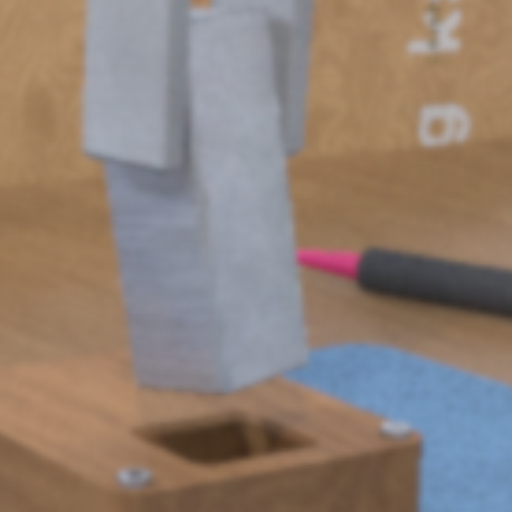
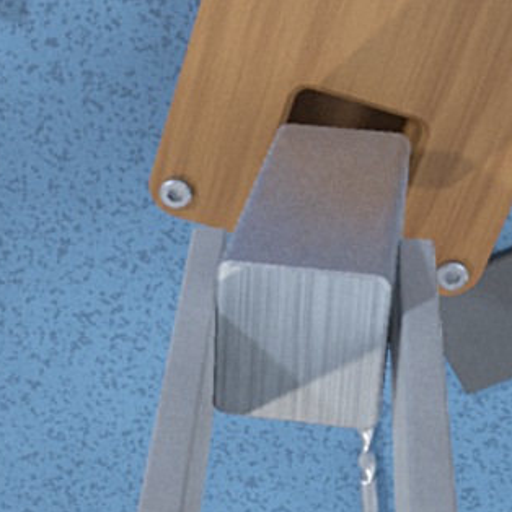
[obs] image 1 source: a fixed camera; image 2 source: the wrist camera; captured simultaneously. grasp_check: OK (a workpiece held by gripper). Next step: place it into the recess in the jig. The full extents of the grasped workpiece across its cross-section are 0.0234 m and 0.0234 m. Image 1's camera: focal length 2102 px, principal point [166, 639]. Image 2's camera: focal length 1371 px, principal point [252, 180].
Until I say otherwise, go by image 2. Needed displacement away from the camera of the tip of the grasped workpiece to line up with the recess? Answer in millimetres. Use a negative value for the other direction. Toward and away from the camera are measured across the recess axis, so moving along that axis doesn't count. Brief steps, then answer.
Image 2: tip at [339, 190], recess at [342, 163]
Image 1: tip at [222, 375], recess at [223, 436]
Let g be the gap along the axis, d the offset away from image 2's camera, and s the offset to the right in image 2
s ≈ -0.1 mm
In image 2 it looks 4.7 mm out along the axis: 0.45 g + 0.89 d = 4.7
In image 1 it looks 10.8 mm out along the axis: 0.96 g - 0.19 d + 0.21 s = 10.8
Solving: g = 11.2 mm, d = -0.4 mm
So: +0.4
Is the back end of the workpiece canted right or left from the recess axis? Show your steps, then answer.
Tip at [339, 190]
50 mm back along its center line: [308, 310]
If it were straight, that would be at [329, 351]
The difference has a component of 23.5 px left
At about 6.97 px/mm, that's 23.5 / 6.97 = 3.4 mm
Its back end leans asin(3.4 / 50) = 4° that way, so its tip points right
So: Left
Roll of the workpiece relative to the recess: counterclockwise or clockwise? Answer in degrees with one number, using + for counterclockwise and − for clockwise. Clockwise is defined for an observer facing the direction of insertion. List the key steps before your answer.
Across its tip, its midline runs from [277, 184] to [402, 195]
Matched to the recess, that would run from [280, 169] to [399, 210]
So it's rolled about 15° counterclockwise
So: +15
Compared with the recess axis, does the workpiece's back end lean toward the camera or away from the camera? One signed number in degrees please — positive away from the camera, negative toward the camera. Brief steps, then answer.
If it were straight, the workpiece would be seen about 28° from end-on
It's seen about 21° from end-on
Its back end leans 28 - 21 = 7° toward the camera, so its tip points away from the camera
So: -7
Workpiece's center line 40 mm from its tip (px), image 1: [192, 148]
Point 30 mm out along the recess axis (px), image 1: [225, 271]
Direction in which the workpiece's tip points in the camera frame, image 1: [0.14, 0.93, 0.33]
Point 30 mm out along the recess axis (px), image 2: [336, 245]
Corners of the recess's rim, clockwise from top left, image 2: [298, 87], [426, 126], [383, 236], [260, 199]
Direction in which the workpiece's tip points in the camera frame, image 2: [0.15, -0.34, 0.93]
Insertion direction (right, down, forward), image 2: [0.09, -0.46, 0.88]
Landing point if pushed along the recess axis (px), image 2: [341, 161]
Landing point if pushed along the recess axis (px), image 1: [221, 436]
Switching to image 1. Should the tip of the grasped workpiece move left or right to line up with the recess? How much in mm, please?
Right, 0.4 mm
